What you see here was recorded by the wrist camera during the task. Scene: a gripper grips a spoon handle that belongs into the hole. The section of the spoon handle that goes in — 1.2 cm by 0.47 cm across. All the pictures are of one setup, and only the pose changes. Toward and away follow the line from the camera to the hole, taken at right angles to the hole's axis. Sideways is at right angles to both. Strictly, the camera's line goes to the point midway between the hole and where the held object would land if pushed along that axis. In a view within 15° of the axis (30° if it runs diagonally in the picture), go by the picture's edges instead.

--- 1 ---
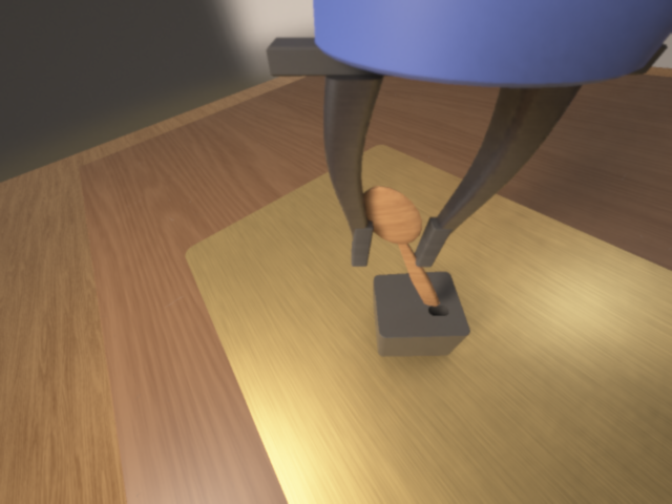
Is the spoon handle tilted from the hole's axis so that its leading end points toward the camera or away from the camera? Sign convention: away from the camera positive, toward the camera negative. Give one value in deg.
14
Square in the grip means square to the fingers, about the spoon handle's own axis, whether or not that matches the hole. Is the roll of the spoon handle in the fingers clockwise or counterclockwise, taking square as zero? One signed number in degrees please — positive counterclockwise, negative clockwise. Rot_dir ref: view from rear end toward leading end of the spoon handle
-19
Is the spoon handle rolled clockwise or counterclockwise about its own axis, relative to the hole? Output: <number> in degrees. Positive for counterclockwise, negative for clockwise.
-20
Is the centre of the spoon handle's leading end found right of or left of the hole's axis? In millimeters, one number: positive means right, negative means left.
-6.2
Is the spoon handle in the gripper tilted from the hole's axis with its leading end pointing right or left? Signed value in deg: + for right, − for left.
17

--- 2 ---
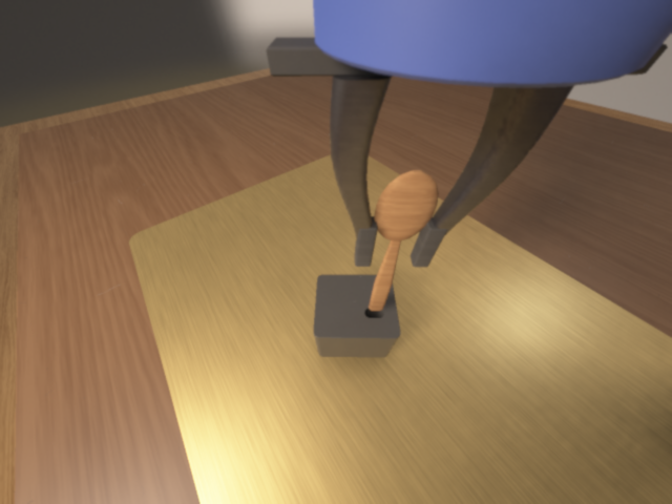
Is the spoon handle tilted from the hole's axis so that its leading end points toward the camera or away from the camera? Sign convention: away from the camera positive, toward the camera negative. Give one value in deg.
0
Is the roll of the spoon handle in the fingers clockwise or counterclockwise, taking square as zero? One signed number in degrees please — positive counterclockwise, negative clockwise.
0
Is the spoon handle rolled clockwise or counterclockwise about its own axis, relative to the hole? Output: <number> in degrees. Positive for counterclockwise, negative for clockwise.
0
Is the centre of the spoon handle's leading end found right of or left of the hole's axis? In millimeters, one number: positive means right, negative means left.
0.0
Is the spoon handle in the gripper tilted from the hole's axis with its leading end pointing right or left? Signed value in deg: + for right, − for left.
0
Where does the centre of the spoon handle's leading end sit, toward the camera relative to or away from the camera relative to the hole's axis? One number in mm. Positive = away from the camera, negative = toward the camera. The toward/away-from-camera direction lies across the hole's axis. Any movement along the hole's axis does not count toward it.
0.0

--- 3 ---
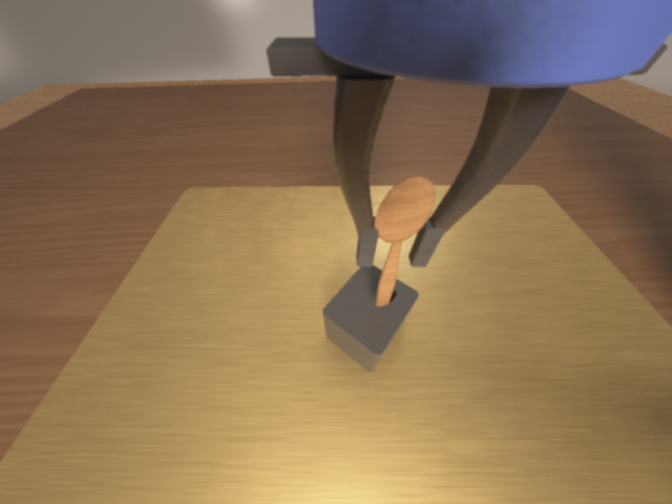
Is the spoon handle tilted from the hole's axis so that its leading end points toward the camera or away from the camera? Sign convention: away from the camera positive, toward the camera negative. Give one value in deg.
5
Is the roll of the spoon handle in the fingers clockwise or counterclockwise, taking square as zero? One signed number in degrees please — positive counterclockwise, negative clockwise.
12
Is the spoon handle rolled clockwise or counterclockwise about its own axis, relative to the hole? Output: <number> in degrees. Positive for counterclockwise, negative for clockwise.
-40
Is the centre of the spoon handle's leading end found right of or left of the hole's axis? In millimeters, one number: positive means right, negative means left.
-4.0
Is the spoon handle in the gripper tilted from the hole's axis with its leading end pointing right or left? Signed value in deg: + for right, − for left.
1
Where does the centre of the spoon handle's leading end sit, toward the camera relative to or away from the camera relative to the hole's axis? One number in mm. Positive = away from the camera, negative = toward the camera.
-16.0

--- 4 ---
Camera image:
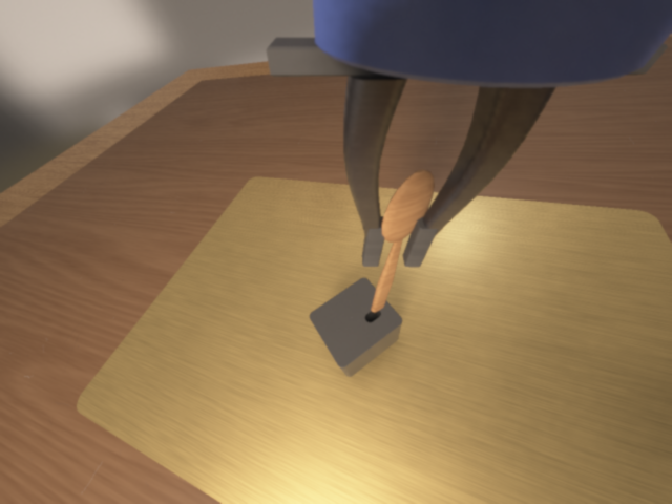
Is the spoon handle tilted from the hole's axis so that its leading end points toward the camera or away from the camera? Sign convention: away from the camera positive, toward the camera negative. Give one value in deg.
-4
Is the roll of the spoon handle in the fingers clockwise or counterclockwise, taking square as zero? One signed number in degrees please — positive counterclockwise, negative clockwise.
29
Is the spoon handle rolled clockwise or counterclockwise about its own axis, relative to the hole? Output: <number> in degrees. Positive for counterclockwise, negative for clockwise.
-5
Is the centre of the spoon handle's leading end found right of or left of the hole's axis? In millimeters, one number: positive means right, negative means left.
3.7
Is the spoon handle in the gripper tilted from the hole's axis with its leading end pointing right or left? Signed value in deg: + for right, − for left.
-8
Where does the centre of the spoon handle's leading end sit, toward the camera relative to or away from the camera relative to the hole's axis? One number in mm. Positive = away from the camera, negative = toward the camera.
-4.8

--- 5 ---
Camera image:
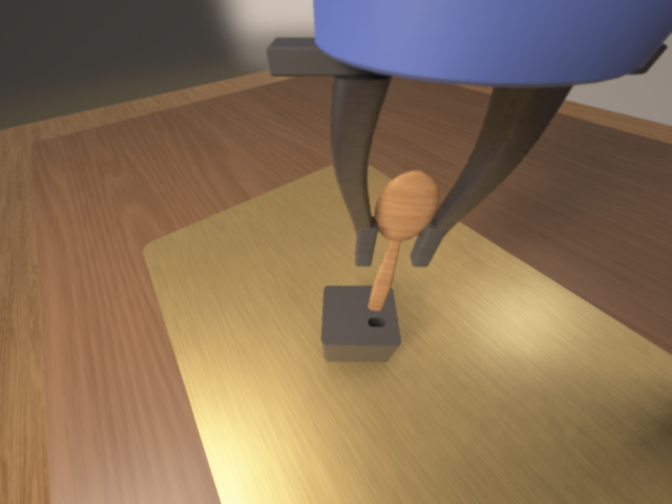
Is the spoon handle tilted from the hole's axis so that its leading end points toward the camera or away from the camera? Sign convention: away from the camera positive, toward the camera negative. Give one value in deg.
0
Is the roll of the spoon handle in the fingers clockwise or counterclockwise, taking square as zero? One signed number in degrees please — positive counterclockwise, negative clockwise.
-5
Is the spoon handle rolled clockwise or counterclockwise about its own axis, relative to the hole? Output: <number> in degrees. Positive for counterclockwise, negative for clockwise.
-5
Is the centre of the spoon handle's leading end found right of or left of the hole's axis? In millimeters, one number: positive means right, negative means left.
-5.1
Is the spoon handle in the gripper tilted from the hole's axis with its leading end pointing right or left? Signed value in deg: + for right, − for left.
0

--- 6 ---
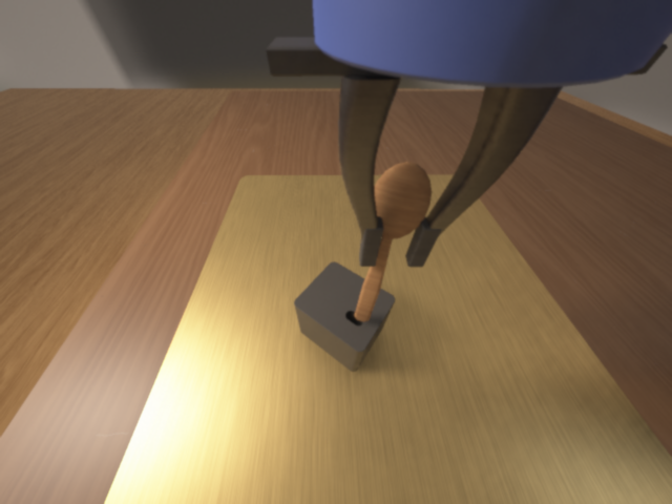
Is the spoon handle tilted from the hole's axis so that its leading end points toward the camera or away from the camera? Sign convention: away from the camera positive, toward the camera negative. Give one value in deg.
-6
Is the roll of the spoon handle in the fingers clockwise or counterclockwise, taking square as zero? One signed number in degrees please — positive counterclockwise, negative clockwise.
-16
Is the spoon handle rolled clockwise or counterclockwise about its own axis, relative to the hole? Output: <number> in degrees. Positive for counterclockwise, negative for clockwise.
19
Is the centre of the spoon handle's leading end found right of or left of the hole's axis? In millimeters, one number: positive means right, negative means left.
5.4
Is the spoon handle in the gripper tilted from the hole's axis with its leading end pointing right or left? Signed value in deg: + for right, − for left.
-2
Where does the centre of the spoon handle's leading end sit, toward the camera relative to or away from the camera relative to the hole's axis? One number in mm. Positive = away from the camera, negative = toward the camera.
-1.7
